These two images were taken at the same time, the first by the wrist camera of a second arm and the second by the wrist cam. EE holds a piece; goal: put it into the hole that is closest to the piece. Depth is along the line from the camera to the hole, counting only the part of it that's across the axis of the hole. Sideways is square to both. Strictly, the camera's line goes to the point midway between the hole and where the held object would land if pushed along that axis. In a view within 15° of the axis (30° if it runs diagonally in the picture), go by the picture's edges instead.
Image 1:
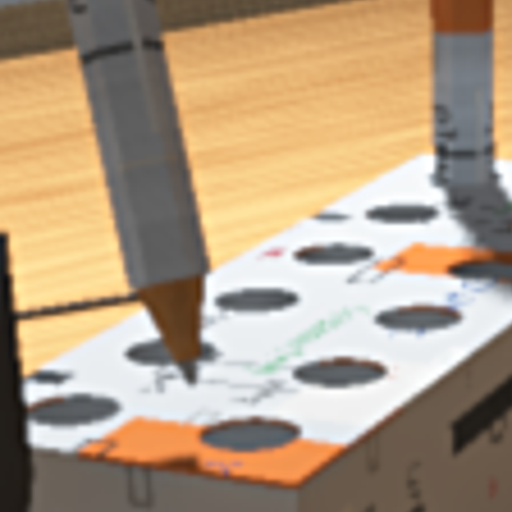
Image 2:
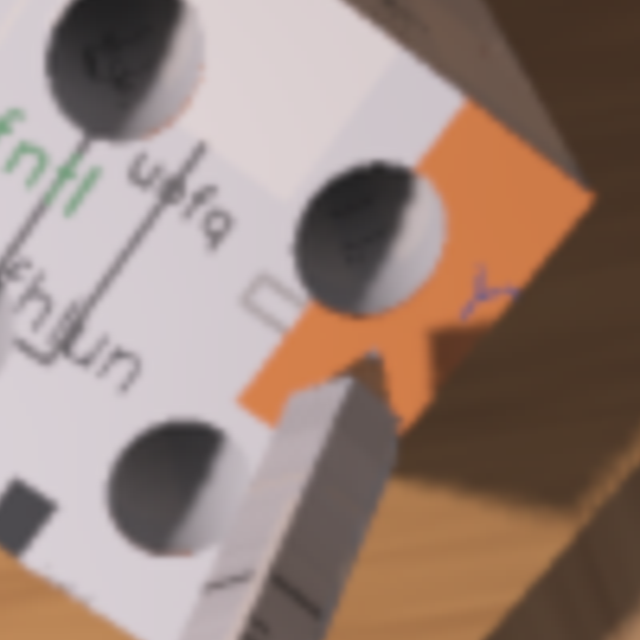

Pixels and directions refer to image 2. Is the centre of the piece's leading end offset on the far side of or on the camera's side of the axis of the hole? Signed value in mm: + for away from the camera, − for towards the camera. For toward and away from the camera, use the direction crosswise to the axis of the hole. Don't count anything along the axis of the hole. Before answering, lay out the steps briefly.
Image 2: leading end at (375, 355), hole at (369, 241)
Image 1: leading end at (192, 386), hole at (250, 434)
Let g be the gap along the axis, d the offset away from image 2's camera, and s the offset to the right in image 2
s ≈ -2.5 mm
In image 2 it looks 7.7 mm out along the axis: 0.37 g + 0.93 d + 0.01 s = 7.7
In image 1 it looks 5.7 mm out along the axis: 0.94 g - 0.18 d - 0.29 s = 5.7
Solving: g = 6.4 mm, d = 5.8 mm
Answer: 5.8
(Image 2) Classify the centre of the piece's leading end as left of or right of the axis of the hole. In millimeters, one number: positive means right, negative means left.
-2.5
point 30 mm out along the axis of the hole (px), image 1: (238, 177)
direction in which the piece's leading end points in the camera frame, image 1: [0.21, 0.98, 0.03]
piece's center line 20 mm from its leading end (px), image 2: (316, 493)
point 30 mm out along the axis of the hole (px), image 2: (430, 399)
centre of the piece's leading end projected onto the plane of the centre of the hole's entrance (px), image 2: (363, 323)
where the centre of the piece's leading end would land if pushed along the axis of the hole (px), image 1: (195, 439)
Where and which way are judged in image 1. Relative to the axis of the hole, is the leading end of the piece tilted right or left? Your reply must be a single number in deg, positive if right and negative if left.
9
